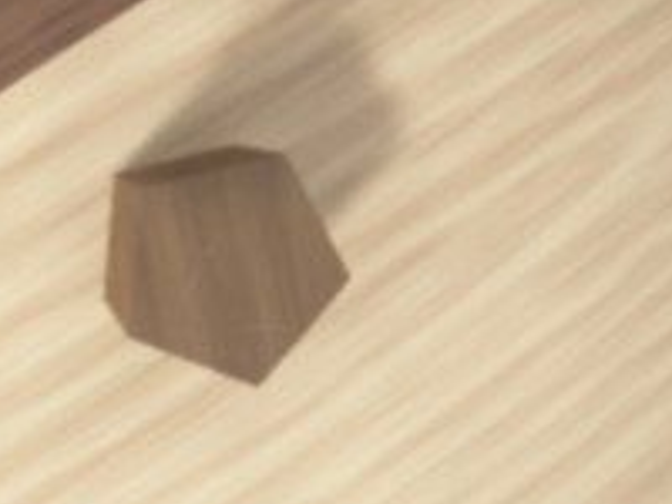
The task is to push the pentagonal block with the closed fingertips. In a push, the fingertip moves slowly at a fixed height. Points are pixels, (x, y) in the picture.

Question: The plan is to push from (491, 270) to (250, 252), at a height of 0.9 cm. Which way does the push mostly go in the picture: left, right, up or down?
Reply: left

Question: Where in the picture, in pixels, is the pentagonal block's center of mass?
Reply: (212, 255)

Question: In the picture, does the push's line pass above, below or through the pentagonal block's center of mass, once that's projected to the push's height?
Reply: Through it

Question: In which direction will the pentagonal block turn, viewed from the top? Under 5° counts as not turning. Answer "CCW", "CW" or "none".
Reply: none
